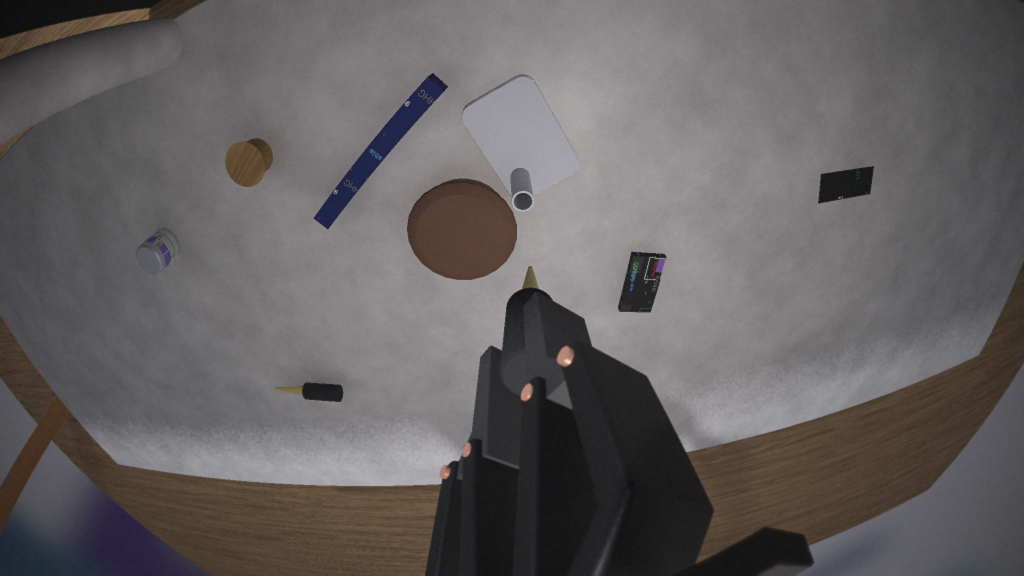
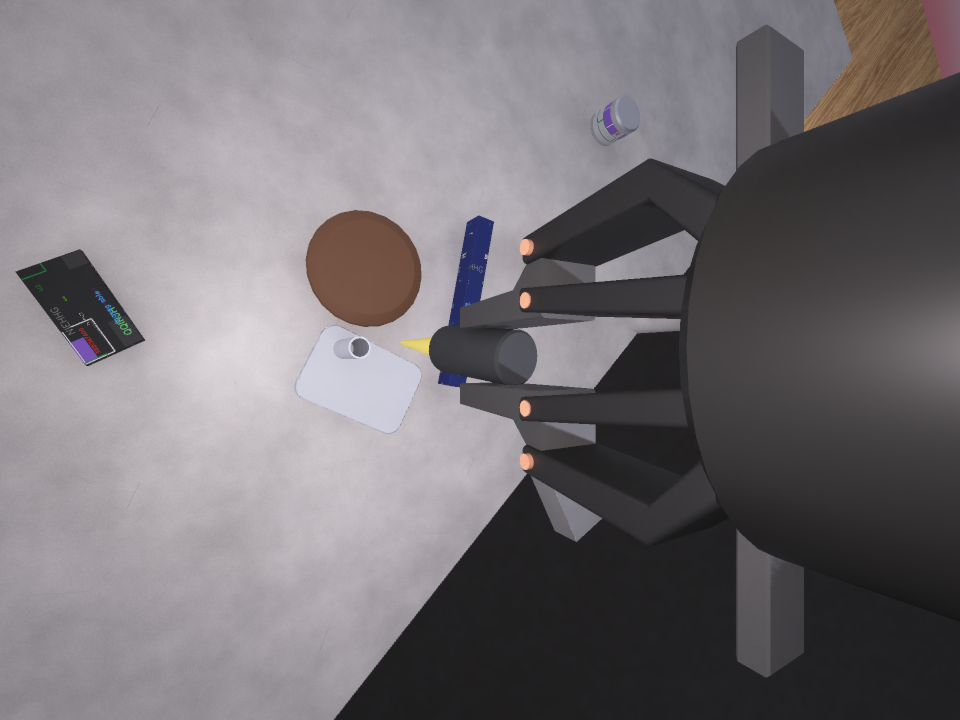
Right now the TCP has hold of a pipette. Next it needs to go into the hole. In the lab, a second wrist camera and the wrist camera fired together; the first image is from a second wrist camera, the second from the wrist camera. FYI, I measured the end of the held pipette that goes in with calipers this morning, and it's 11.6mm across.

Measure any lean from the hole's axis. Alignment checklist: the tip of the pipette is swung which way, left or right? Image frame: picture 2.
left
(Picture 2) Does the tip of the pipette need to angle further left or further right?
Further right
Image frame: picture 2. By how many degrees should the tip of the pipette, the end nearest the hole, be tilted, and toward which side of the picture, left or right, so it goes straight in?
8° to the right
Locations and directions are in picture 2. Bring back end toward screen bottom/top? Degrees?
Toward screen top, 5°
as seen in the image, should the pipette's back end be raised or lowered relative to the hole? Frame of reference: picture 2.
it should be raised.
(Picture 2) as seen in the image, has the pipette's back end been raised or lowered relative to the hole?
it's been lowered.
